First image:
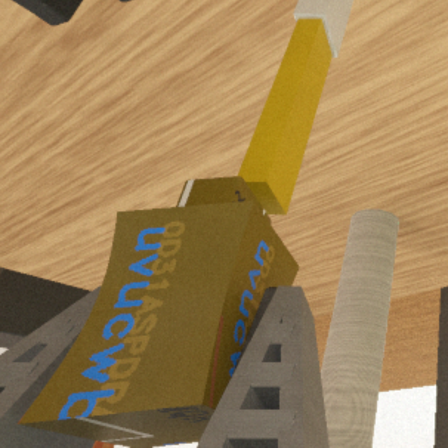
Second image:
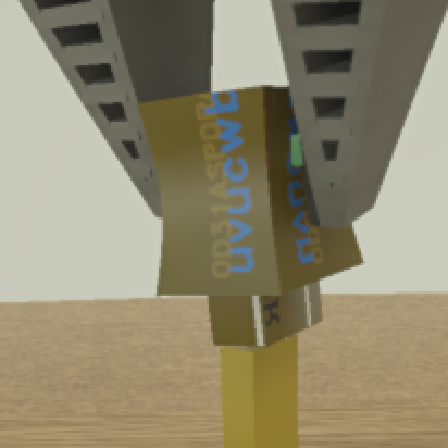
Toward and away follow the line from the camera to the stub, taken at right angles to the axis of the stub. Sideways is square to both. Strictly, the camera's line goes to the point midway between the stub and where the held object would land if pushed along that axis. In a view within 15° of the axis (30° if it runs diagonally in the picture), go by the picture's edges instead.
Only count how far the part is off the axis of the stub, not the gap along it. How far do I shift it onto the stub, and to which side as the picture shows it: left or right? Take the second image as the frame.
1.8 mm to the left
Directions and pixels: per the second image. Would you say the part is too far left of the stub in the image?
No
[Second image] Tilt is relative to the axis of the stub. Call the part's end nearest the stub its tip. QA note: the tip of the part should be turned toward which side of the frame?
Left
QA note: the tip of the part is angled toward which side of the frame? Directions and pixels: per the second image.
Right
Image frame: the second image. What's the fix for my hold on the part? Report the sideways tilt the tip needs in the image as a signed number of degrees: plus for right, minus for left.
-5°
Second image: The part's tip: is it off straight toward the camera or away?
Toward, by 2°.
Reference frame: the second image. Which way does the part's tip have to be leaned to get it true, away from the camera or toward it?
Away
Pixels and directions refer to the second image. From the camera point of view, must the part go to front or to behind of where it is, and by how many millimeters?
To behind, 5.8 mm
